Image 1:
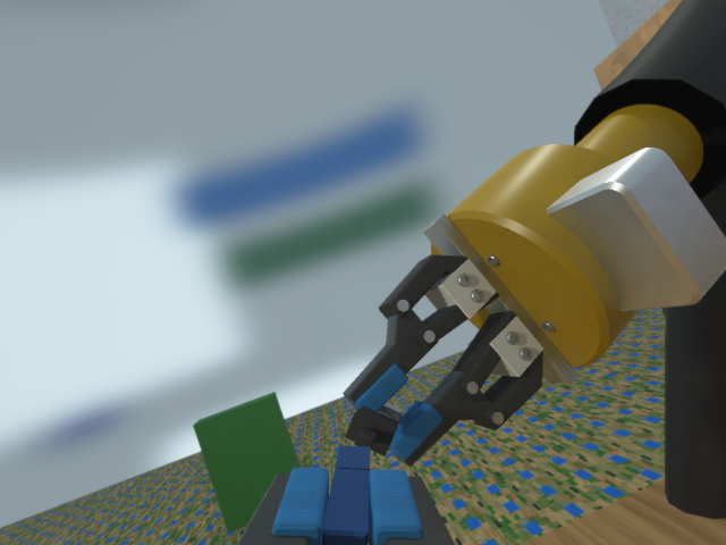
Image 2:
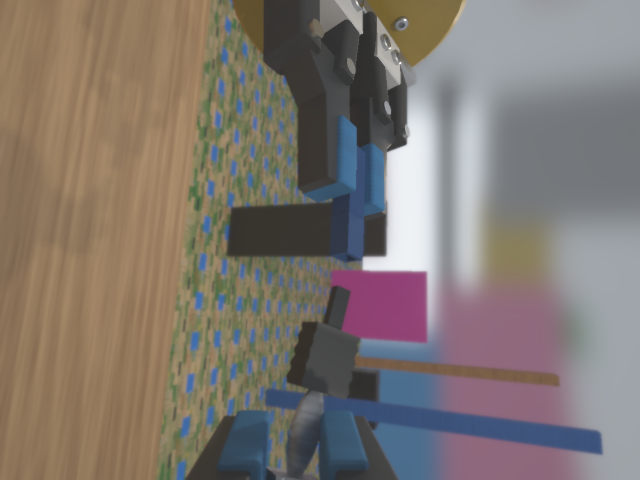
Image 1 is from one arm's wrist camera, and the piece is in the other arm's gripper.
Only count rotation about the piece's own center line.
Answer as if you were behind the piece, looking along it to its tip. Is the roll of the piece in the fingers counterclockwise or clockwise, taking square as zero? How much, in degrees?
Clockwise, 29°
